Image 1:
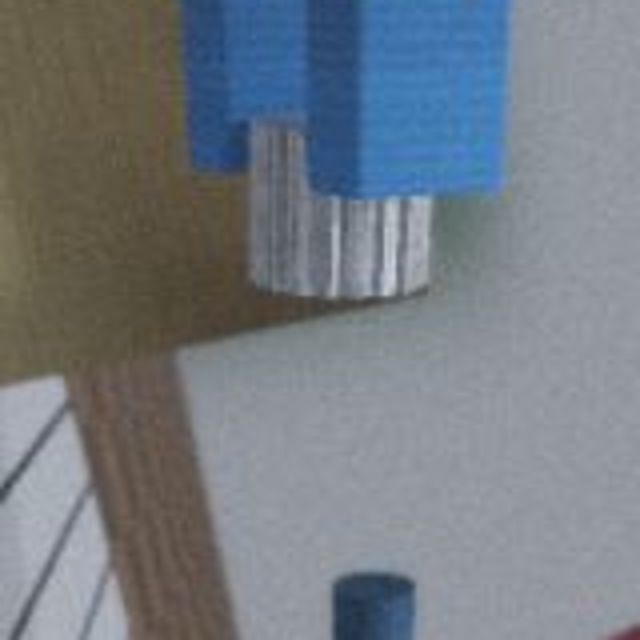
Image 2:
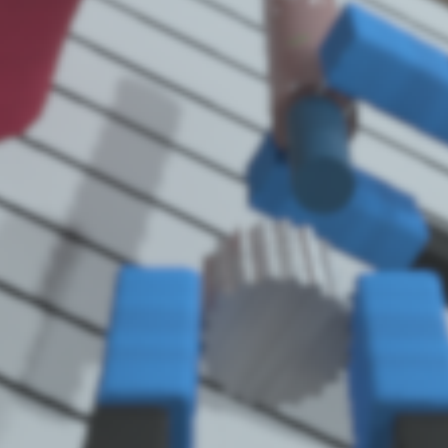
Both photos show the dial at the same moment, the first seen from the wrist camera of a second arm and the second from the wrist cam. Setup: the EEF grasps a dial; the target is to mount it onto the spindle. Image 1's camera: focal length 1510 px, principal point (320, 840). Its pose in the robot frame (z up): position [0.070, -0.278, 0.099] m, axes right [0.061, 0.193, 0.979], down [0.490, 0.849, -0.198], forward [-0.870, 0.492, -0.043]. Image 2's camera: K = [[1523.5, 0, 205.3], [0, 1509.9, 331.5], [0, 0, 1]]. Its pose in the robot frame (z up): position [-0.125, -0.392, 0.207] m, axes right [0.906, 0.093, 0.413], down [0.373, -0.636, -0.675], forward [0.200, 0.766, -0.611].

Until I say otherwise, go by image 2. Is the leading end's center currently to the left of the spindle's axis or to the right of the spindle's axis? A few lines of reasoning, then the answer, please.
Leading end at (268, 284), spindle at (324, 185)
Gap along the axis ≈ 28.6 mm
Pushed straight on, it lands at (263, 185)
Its miss has a component of 60.3 px left
Scale that way ≈ 7.53 px/mm
Offset = 60.3 / 7.53 = 8.0 mm
Answer: Left
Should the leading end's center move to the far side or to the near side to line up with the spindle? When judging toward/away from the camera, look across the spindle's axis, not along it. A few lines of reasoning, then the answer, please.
Image 2: leading end at (268, 284), spindle at (324, 185)
Image 1: leading end at (337, 279), spindle at (374, 585)
Let g be the gap along the axis, d the offset away from image 2's camera, and s the offset to the right in image 2
s ≈ -8.0 mm
In image 2 it looks 10.6 mm out along the axis: 0.41 g + 0.91 d + 0.04 s = 10.6
In image 1 it looks 29.2 mm out along the axis: 0.94 g - 0.21 d - 0.27 s = 29.2
Solving: g = 28.6 mm, d = -0.9 mm
Answer: Far side
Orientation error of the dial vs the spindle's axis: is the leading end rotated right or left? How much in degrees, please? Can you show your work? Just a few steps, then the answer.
Leading end at (268, 284)
10 mm back along its center line: (274, 326)
If it were straight, that would be at (270, 326)
The difference has a component of 3.8 px right
At about 9.01 px/mm, that's 3.8 / 9.01 = 0.4 mm
Its tail end leans asin(0.4 / 10) = 2° that way, so its leading end points left
Answer: Left, 2°
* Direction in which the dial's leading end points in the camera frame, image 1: [-0.02, 0.85, 0.52]
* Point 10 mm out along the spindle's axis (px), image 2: (328, 217)
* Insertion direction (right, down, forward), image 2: [0.01, -0.49, 0.87]
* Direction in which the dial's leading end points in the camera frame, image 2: [-0.03, -0.49, 0.87]
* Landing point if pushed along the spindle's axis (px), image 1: (335, 562)
